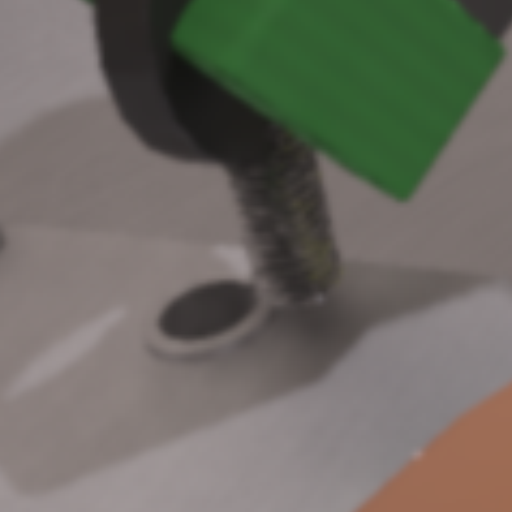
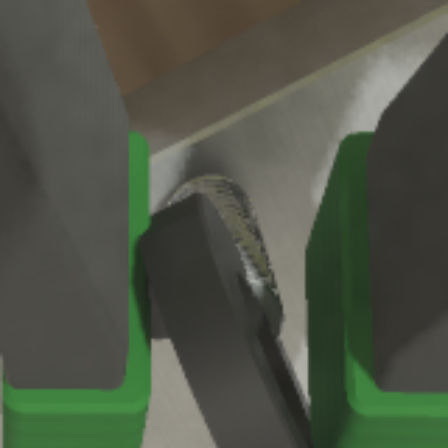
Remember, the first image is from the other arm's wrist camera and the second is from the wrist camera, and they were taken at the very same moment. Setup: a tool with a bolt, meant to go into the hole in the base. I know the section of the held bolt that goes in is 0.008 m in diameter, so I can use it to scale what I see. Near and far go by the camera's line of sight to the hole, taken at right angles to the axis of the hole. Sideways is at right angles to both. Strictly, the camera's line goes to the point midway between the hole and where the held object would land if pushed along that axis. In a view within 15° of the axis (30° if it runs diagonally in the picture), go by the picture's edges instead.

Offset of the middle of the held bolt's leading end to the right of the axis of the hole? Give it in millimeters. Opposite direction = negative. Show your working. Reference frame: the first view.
Tip at (299, 283), hole at (208, 309)
Gap along the axis ≈ 0.3 mm
Pushed straight in, it lands at (300, 285)
Its miss has a component of 95.2 px right
Scale that way ≈ 11.68 px/mm
Offset = 95.2 / 11.68 = 8.2 mm
Answer: +8.2
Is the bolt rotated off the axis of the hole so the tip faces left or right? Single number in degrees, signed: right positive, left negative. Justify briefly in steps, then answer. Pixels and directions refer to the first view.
Tip at (299, 283)
10 mm back along its center line: (277, 188)
If it were straight, that would be at (276, 187)
The difference has a component of 1.3 px right
At about 11.86 px/mm, that's 1.3 / 11.86 = 0.1 mm
Its rear end leans asin(0.1 / 10) = 1° that way, so its tip points left
Answer: -1
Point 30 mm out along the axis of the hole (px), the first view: (122, 2)
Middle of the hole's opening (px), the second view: (160, 294)
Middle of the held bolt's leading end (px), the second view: (207, 217)
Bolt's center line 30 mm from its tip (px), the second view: (251, 390)
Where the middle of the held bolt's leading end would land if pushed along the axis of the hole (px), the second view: (207, 216)
